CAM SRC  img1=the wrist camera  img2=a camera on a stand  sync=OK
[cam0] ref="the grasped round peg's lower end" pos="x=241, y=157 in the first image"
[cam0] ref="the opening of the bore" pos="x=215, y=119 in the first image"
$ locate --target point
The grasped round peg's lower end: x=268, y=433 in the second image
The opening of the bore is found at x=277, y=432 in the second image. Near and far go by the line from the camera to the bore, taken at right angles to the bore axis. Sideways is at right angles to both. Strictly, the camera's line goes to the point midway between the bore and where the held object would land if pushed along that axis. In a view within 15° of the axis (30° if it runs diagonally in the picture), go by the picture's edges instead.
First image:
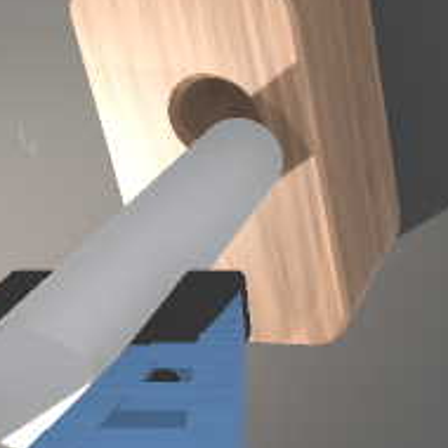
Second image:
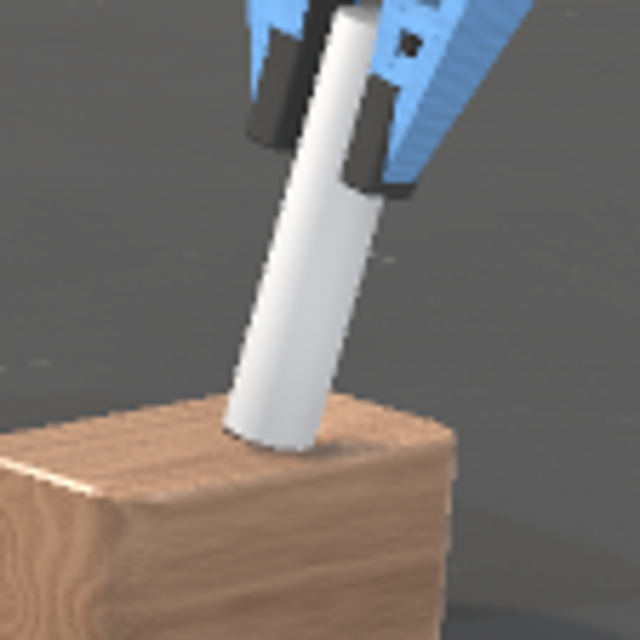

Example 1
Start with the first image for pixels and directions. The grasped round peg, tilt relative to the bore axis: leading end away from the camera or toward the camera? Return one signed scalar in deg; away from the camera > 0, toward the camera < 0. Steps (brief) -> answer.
If it were straight, the grasped round peg would be seen about 39° from end-on
It's seen about 28° from end-on
Its rear end leans 39 - 28 = 11° toward the camera, so its leading end points away from the camera
Answer: 11
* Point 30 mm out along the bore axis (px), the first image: x=68, y=254
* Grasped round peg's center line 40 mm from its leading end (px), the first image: x=88, y=326
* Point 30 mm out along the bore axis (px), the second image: x=295, y=176
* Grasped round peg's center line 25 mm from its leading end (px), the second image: x=326, y=226
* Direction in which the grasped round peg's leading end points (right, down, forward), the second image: [-0.23, 0.91, 0.35]
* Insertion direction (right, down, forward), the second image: [-0.04, 0.95, 0.32]
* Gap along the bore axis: 1.2 mm
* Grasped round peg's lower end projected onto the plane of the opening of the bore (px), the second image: x=267, y=443
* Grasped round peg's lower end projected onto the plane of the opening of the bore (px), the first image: x=245, y=152
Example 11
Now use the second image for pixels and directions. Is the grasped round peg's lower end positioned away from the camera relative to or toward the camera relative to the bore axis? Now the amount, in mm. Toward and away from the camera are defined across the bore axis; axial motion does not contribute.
Toward, 5.5 mm
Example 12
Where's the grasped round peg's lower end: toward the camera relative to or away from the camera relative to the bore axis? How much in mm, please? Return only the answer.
Toward, 5.5 mm
